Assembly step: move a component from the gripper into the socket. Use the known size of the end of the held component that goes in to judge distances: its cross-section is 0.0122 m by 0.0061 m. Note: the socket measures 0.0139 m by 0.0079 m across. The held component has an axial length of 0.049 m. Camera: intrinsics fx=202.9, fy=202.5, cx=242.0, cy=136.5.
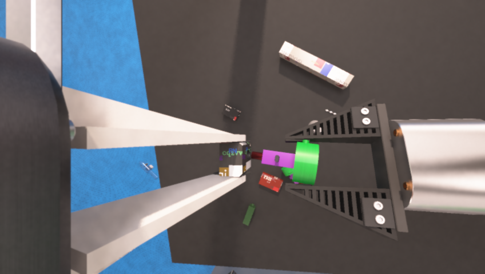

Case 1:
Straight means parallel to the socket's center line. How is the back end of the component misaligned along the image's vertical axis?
Tilted down
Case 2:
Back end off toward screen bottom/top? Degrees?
Toward screen bottom, 7°
